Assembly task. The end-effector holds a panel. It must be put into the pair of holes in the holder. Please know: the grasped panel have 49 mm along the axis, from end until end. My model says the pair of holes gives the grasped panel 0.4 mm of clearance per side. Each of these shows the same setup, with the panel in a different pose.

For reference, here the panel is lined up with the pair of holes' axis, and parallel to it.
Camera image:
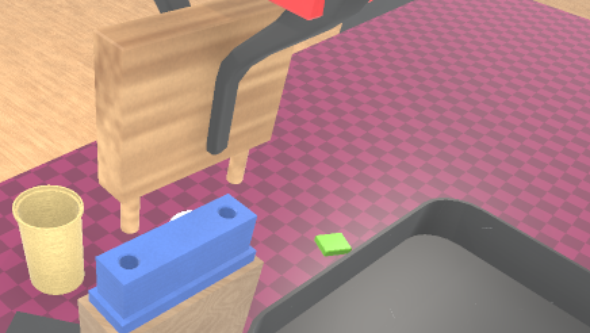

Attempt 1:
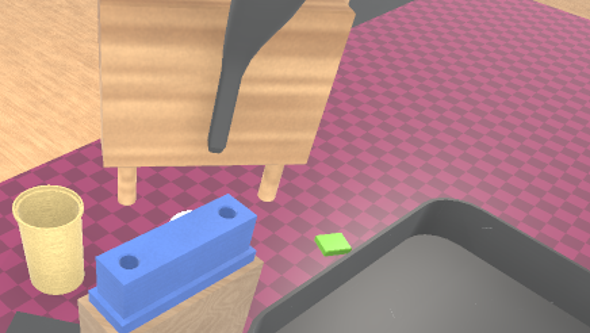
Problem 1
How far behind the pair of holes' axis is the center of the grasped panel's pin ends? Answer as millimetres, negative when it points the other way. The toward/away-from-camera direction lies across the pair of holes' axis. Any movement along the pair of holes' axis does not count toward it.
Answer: -3
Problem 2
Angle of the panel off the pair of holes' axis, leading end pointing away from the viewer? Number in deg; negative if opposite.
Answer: -0.2

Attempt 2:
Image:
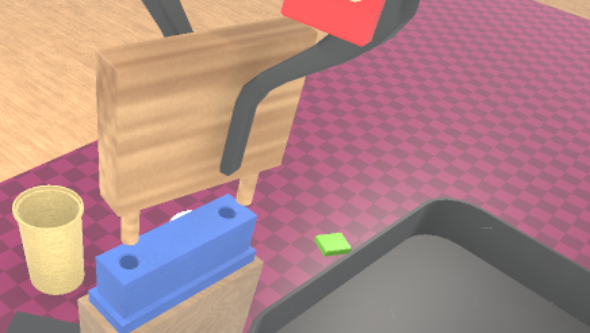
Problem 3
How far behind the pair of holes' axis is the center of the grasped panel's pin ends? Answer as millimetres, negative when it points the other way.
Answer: -2
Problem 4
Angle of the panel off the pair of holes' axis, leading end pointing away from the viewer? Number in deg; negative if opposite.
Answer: 0.0

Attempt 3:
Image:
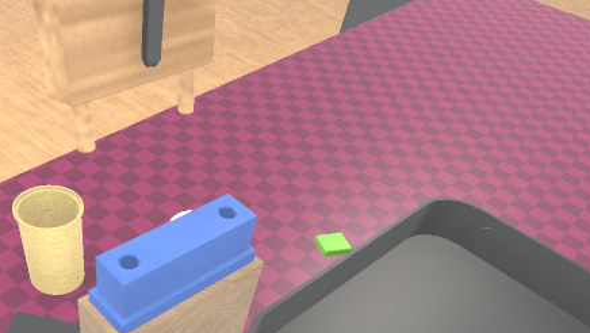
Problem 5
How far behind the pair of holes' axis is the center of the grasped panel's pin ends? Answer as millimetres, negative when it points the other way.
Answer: 17
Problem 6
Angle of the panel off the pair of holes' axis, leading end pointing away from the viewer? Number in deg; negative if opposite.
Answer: -9.3

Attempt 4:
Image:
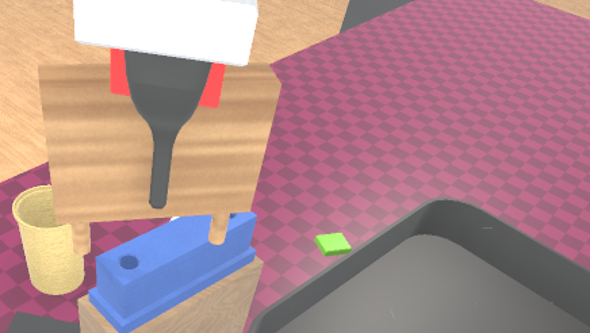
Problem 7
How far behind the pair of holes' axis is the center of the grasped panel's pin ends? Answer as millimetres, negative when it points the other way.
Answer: -9
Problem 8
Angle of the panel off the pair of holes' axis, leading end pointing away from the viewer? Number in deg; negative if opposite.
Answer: 0.0

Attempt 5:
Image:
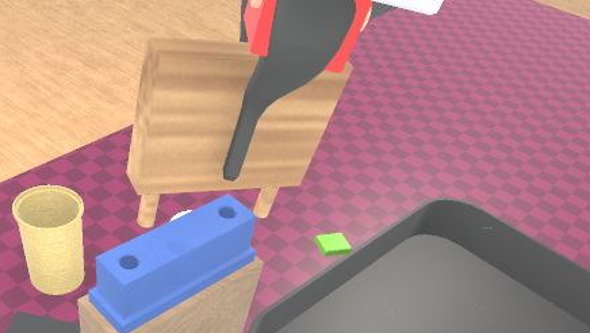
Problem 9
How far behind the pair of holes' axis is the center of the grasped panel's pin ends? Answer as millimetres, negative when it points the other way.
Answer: 6
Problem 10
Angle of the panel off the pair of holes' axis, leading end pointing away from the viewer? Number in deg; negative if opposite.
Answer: -2.8

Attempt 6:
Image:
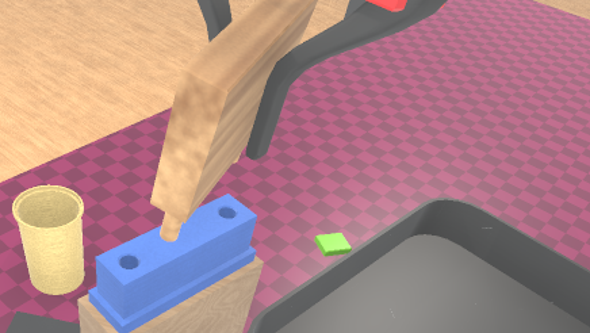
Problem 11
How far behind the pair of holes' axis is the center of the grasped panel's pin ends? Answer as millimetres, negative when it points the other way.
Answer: 4
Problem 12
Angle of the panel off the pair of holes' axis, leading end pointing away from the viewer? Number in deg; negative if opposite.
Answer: 7.1
